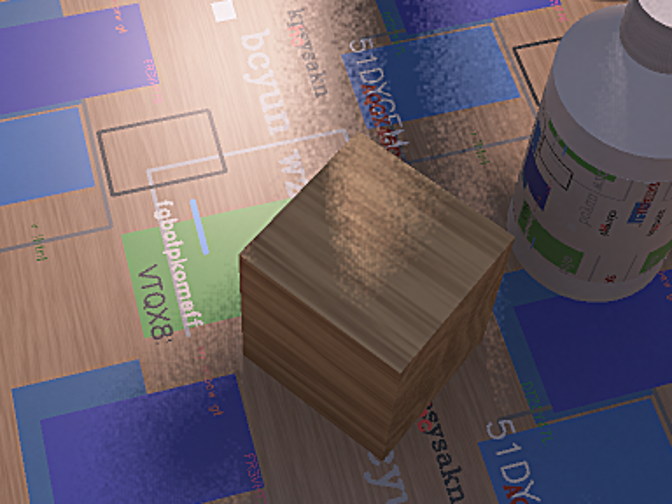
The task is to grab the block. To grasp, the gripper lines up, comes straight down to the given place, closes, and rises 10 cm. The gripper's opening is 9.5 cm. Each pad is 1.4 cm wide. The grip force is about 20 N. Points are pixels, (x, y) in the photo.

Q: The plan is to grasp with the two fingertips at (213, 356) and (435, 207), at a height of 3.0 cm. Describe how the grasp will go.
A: It's held firmly, and lifts cleanly.
